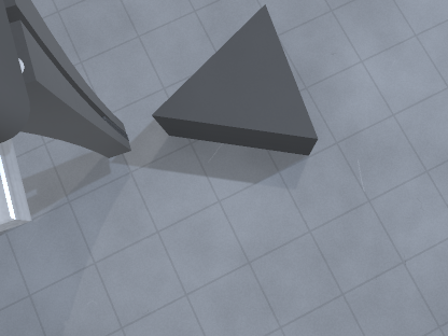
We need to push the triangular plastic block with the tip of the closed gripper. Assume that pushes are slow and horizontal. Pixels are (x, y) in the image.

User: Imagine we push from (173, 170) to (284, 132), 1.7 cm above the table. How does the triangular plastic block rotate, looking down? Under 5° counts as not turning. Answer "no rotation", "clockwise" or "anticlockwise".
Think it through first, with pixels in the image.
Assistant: In the image, it goes mostly right.
The center of mass is at (246, 97).
The push's line passes below the center of mass.
Pushing right, below the center of mass, turns it counterclockwise.
Answer: anticlockwise
